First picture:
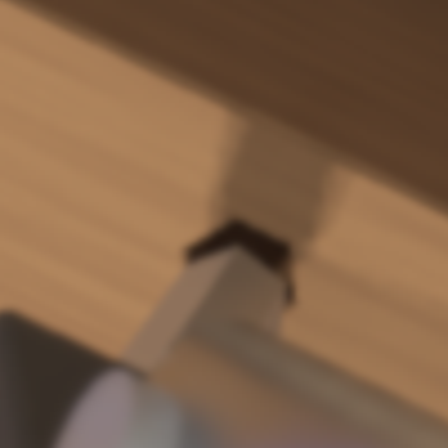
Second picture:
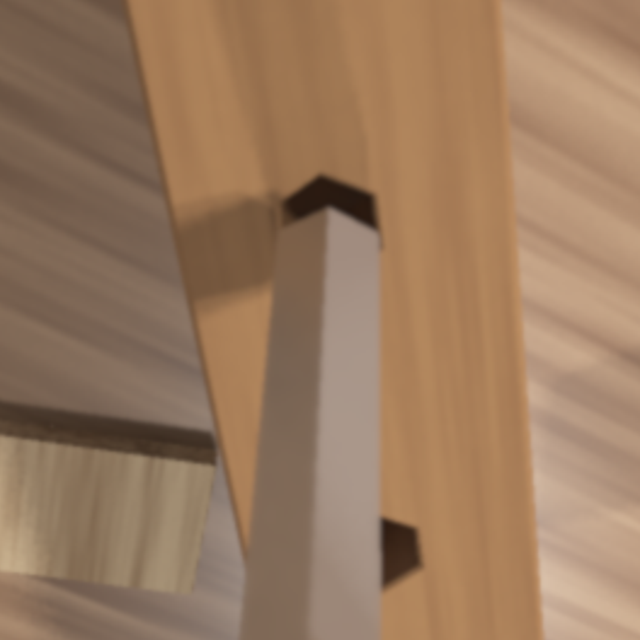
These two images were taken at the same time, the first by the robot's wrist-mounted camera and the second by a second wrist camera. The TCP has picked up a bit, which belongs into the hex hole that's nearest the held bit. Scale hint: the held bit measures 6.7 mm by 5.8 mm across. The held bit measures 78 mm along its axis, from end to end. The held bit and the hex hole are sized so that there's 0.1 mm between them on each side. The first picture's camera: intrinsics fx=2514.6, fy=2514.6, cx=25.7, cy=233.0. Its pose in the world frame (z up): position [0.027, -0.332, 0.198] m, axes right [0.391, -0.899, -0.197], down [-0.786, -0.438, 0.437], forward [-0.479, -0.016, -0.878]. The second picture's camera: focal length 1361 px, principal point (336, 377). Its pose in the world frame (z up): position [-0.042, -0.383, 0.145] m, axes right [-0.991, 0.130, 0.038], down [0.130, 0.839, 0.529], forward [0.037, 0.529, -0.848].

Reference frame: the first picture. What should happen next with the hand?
Swing the bit's back end 7 degrees right and 6 degrees farther from the camera, pivoting on its tip. Roll it 8 degrees counterclockwise, as seen from its back end. Then guide it straight in.
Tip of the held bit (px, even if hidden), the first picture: (234, 300)
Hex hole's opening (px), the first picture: (240, 274)
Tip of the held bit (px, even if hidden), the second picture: (328, 251)
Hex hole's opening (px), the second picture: (326, 228)
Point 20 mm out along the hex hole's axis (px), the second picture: (339, 408)
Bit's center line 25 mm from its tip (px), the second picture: (313, 573)
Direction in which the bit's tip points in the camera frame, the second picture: [0.02, -0.65, 0.76]
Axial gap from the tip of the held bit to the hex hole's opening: 3 mm
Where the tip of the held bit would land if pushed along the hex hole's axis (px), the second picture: (326, 228)
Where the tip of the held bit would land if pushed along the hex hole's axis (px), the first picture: (240, 274)
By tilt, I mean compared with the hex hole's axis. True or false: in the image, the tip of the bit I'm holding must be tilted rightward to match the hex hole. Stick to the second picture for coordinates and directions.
False
